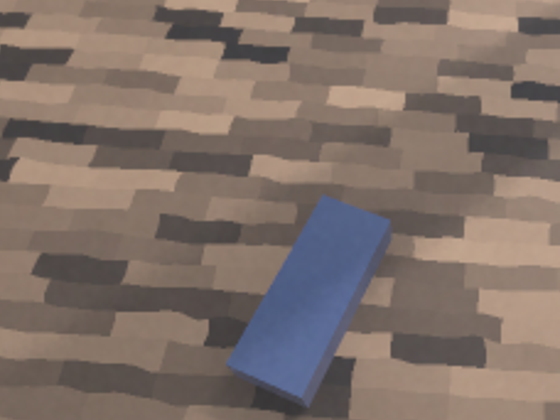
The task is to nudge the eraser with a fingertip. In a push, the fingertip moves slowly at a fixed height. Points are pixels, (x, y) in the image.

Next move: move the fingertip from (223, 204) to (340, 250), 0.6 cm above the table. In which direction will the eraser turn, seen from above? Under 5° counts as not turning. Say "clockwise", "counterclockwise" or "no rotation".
clockwise
